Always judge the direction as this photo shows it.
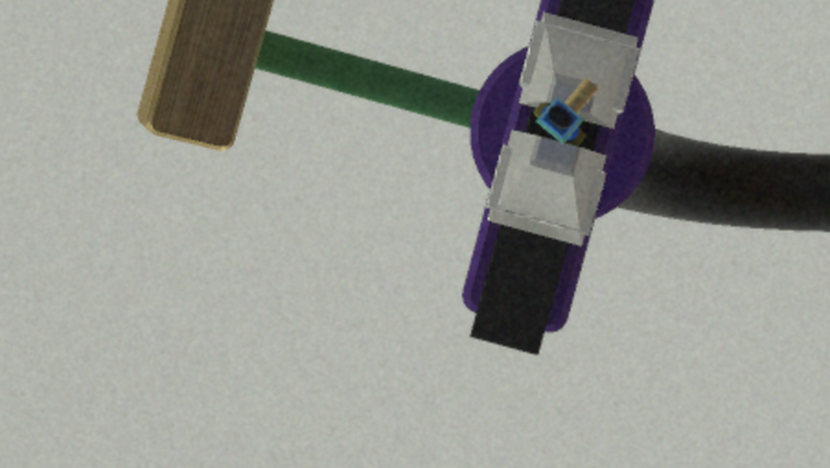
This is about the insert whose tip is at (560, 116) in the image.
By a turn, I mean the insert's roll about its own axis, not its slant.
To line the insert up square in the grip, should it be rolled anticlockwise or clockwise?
anticlockwise
